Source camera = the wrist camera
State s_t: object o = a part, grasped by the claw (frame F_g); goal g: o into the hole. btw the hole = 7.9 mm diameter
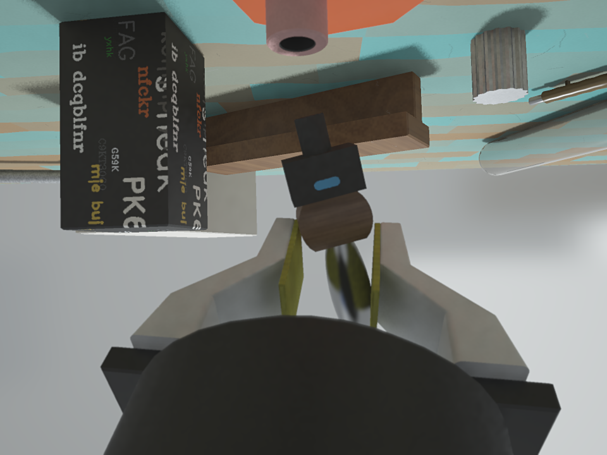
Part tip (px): (308, 116)
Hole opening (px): (297, 44)
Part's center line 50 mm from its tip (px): (351, 292)
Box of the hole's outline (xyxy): [280, 36, 314, 51]
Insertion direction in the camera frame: [-0.03, -1.00, 0.04]
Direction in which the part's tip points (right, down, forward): [-0.24, -0.94, -0.25]
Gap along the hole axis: 13.3 mm
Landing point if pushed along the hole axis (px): (307, 65)
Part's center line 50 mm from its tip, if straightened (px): (314, 312)
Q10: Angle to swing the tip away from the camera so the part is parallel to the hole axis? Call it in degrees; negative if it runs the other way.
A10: +17
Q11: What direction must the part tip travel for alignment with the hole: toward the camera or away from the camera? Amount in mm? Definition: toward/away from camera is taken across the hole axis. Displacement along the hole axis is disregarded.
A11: Toward, 12.5 mm
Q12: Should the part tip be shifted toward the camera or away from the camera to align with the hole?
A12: Toward
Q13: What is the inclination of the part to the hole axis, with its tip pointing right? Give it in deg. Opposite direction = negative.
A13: -12
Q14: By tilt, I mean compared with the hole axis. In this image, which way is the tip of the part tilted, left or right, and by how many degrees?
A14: Left, 12 degrees
